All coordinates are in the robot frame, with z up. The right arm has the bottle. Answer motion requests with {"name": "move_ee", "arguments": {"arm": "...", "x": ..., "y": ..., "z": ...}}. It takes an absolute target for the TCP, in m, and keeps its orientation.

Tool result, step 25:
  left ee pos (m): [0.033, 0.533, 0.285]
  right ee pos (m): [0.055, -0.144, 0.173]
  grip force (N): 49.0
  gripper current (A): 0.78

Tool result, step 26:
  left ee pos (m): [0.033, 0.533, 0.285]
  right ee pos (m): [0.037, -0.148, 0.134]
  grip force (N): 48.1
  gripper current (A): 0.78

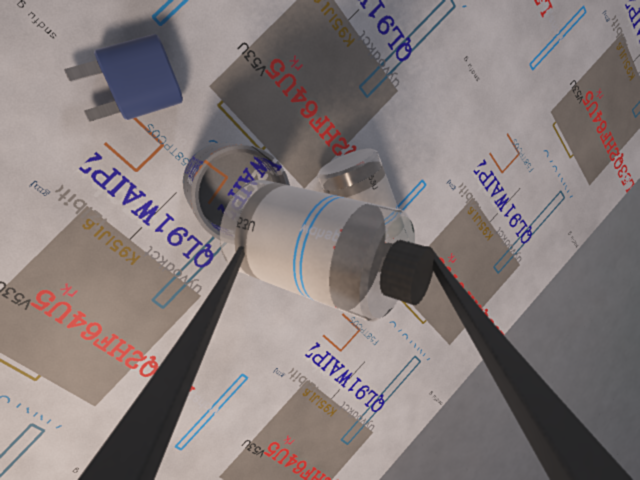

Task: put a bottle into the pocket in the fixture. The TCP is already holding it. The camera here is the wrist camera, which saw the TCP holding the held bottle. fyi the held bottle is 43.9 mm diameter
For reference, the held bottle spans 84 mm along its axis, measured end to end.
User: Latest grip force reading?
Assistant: 48.1 N

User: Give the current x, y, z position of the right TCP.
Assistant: [0.037, -0.148, 0.134]

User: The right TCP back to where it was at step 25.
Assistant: {"name": "move_ee", "arguments": {"arm": "right", "x": 0.055, "y": -0.144, "z": 0.173}}

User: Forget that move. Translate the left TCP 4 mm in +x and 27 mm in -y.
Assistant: {"name": "move_ee", "arguments": {"arm": "left", "x": 0.037, "y": 0.506, "z": 0.285}}
